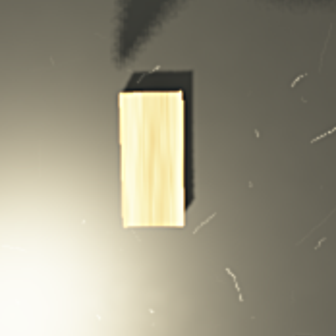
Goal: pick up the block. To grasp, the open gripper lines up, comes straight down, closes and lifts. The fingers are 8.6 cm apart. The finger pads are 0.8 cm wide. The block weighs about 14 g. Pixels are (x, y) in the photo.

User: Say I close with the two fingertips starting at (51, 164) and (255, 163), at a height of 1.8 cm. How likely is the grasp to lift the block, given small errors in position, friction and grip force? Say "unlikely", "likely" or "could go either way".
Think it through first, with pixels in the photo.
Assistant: Way in: clear.
Between the pads: nothing. They close 0.2 cm short of it.
Answer: unlikely
